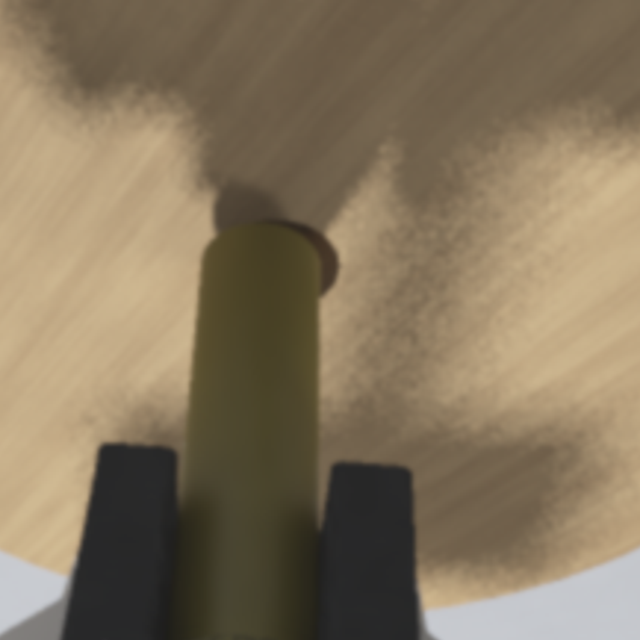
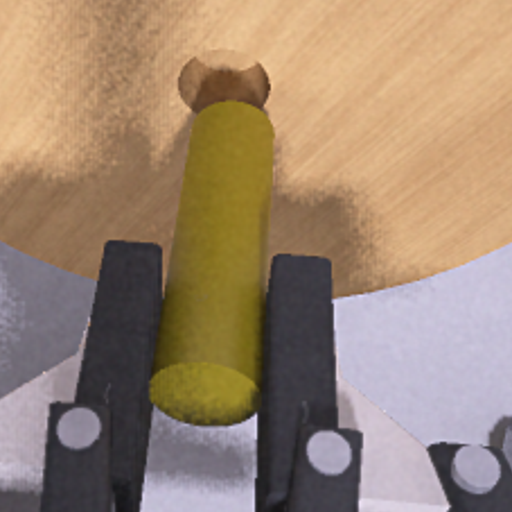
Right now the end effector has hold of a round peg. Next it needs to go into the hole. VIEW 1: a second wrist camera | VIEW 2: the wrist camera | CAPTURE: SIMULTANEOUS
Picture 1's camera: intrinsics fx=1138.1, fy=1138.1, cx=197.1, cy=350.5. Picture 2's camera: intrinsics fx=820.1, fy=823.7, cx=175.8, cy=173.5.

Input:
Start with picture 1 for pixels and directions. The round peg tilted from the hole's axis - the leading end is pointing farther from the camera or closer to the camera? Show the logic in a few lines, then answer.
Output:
If it were straight, the round peg would be seen about 44° from end-on
It's seen about 46° from end-on
Its back end leans 46 - 44 = 2° farther from the camera, so its leading end points closer to the camera
Answer: closer
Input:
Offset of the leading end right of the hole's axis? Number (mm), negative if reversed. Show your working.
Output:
Leading end at [260, 266], hole at [277, 266]
Gap along the axis ≈ 5.8 mm
Pushed straight in, it lands at [262, 233]
Its miss has a component of 17.0 px left
Scale that way ≈ 8.1 px/mm
Offset = 17.0 / 8.1 = 2.1 mm
Answer: -2.1
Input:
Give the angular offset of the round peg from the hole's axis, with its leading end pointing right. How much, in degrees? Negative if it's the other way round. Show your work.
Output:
Leading end at [260, 266]
30 mm back along its center line: [249, 478]
If it were straight, that would be at [245, 470]
The difference has a component of 4.6 px right
At about 9.87 px/mm, that's 4.6 / 9.87 = 0.5 mm
Its back end leans asin(0.5 / 30) = 1° that way, so its leading end points left
Answer: -1
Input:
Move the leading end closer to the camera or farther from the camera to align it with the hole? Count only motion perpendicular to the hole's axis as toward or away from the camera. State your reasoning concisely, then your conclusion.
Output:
Picture 1: leading end at [260, 266], hole at [277, 266]
Picture 2: leading end at [232, 134], hole at [223, 86]
Let g be the gap along the axis, d the offset away from picture 1's camera, and s the offset to the right in picture 1
s ≈ -2.1 mm
In picture 1 it looks 0.0 mm out along the axis: 0.69 g + 0.72 d + 0.01 s = 0.0
In picture 2 it looks 7.8 mm out along the axis: 0.63 g - 0.78 d + 0.03 s = 7.8
Solving: g = 5.7 mm, d = -5.5 mm
Answer: farther
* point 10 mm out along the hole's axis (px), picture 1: [274, 324]
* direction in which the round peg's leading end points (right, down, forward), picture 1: [0.07, -0.77, 0.64]
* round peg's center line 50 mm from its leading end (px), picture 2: [204, 391]
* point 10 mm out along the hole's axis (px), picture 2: [219, 126]
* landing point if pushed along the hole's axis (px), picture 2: [234, 112]
